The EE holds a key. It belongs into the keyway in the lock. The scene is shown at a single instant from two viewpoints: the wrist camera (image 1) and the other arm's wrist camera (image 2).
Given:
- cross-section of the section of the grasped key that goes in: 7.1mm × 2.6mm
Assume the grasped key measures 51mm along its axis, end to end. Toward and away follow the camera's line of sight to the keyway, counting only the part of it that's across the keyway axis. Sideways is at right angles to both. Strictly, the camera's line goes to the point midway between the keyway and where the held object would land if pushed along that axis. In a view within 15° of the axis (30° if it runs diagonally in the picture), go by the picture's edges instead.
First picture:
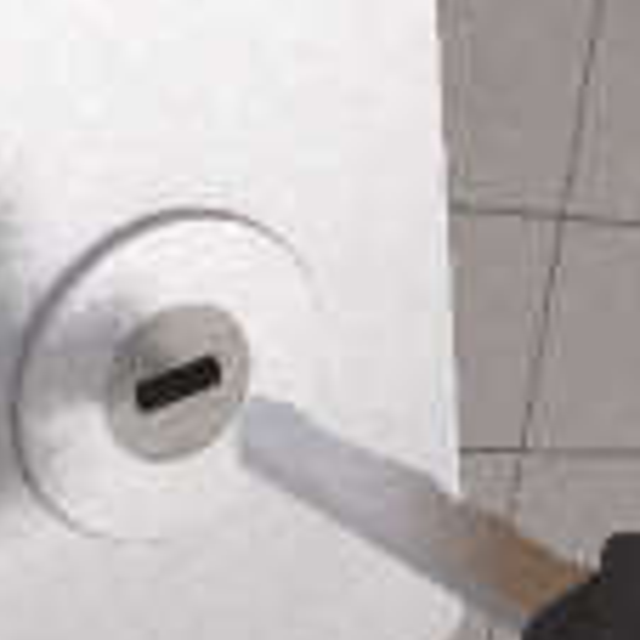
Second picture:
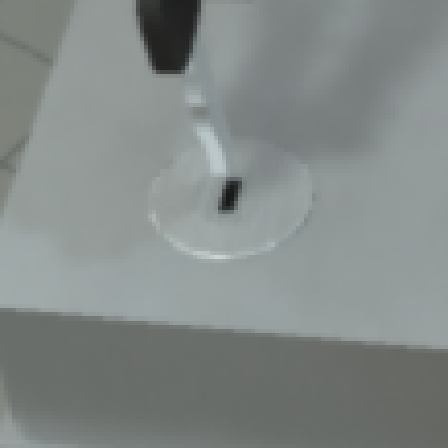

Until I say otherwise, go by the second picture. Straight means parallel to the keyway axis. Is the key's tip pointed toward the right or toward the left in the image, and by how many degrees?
Toward the right, 7°
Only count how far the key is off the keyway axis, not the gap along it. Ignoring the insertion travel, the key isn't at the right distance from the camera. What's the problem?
It's too close to the camera.
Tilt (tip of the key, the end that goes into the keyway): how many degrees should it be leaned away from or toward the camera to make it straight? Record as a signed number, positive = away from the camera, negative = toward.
-7°
